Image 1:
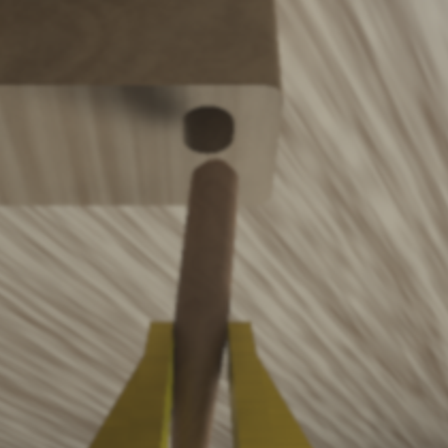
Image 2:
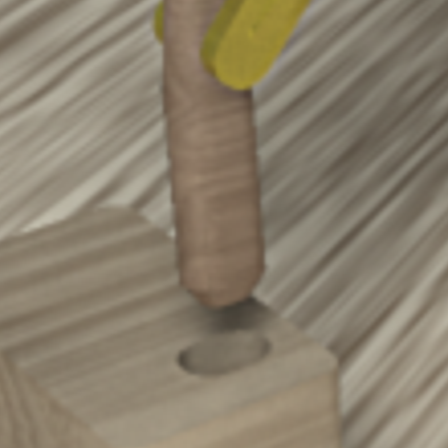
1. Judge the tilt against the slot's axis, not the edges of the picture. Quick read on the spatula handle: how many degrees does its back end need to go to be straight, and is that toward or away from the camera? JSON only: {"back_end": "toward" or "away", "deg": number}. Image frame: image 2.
{"back_end": "toward", "deg": 6}
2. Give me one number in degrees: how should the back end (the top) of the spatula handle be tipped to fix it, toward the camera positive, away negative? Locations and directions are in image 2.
+6°
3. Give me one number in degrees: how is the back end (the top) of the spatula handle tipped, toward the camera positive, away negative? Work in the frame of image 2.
-6°
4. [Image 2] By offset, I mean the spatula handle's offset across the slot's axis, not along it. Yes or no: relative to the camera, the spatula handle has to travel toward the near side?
No
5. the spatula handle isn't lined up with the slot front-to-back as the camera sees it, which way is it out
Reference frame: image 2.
forward, toward the camera
